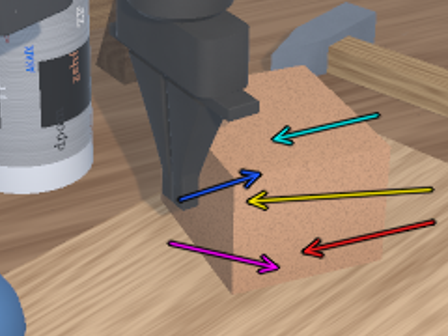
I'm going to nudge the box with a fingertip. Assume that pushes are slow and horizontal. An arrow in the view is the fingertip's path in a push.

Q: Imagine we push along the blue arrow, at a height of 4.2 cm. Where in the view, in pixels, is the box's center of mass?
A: [269, 174]

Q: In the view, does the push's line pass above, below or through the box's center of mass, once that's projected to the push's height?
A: Below it

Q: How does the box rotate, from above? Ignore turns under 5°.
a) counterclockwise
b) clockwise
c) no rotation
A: a
